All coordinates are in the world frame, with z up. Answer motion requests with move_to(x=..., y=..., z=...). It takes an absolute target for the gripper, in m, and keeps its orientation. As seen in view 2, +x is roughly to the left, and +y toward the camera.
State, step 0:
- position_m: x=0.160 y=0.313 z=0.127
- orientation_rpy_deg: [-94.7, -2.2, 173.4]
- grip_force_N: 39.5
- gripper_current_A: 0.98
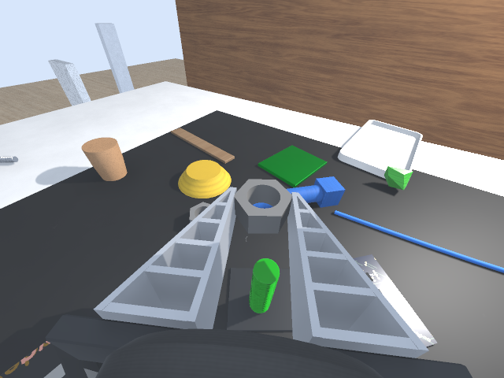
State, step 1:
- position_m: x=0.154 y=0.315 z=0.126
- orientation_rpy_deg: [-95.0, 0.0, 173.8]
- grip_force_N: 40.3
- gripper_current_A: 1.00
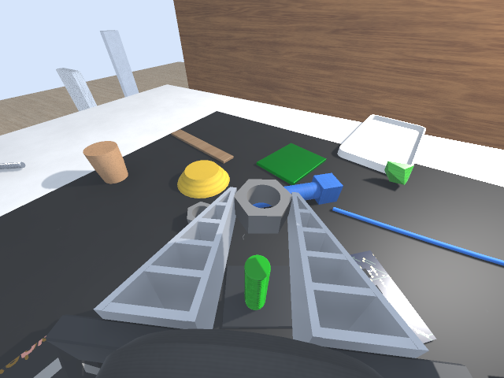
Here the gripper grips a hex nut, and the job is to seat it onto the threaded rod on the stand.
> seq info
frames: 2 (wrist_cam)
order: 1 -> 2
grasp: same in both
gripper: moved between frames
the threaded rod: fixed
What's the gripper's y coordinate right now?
0.315

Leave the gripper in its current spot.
move_to(x=0.154, y=0.315, z=0.126)

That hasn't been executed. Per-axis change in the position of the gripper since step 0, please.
x=-0.006 y=0.002 z=-0.001

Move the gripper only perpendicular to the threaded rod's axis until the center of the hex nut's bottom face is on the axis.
move_to(x=0.156, y=0.329, z=0.126)
